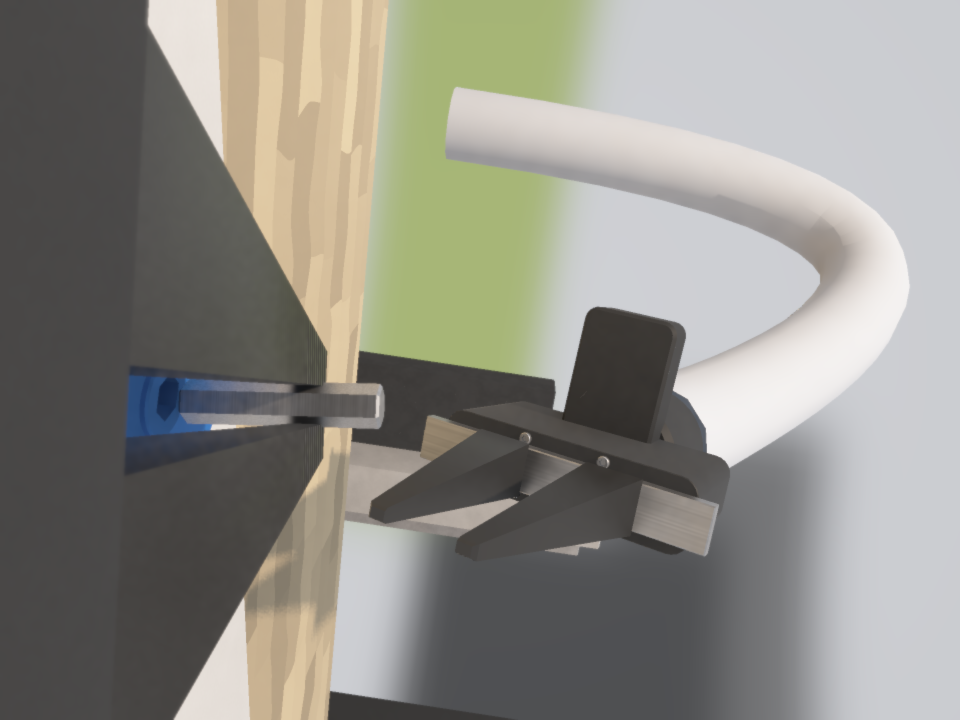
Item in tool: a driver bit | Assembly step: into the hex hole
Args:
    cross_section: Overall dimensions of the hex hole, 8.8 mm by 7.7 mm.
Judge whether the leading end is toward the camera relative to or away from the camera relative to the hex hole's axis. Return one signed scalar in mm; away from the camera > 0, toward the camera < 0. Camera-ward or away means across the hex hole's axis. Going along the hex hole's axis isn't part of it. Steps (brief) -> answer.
Leading end at (185, 401), hex hole at (167, 397)
Gap along the axis ≈ 2.0 mm
Pushed straight in, it lands at (175, 399)
Its miss has a component of 7.7 px away from the camera
Scale that way ≈ 2.35 px/mm
Offset = 7.7 / 2.35 = 3.3 mm
Answer: 3.3
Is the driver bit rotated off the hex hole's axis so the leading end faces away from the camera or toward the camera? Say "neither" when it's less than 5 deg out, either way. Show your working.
Leading end at (185, 401)
30 mm back along its center line: (351, 405)
If it were straight, that would be at (349, 425)
The difference has a component of 0.6 px toward the camera
At about 1.0 px/mm, that's 0.6 / 1.0 = 0.6 mm
Its rear end leans asin(0.6 / 30) = 1° that way, so its leading end points away from the camera
Answer: neither
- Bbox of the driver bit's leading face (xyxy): [178, 383, 193, 419]
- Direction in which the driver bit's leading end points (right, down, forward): [-1.00, -0.03, 0.02]
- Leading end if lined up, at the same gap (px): (178, 398)
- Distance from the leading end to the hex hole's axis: 3.3 mm
